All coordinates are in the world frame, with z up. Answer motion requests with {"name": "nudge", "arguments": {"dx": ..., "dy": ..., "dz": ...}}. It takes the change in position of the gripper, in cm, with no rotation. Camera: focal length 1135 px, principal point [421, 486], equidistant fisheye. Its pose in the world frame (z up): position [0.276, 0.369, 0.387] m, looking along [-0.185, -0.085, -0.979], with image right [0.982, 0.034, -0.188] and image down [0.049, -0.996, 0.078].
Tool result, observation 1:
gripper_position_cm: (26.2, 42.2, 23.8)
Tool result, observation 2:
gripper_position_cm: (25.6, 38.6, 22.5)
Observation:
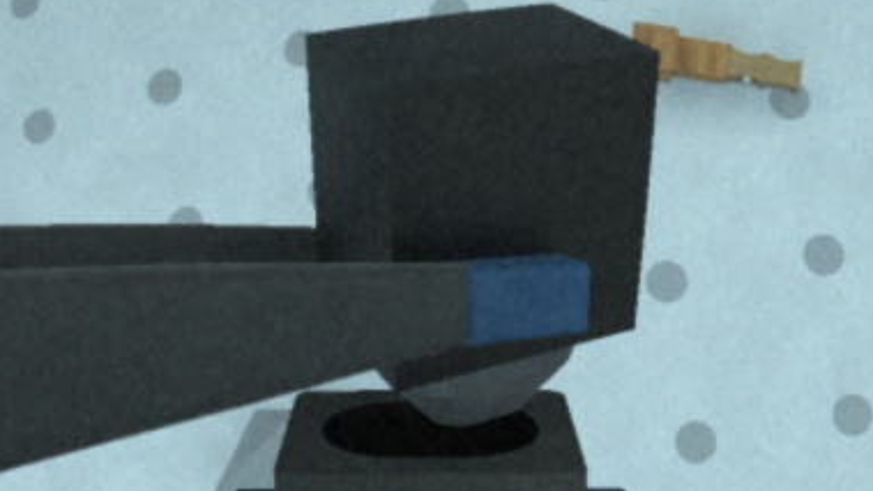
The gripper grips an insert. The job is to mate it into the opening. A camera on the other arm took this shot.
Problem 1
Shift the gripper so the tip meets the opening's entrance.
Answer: {"name": "nudge", "arguments": {"dx": -0.6, "dy": -0.4, "dz": 0.2}}
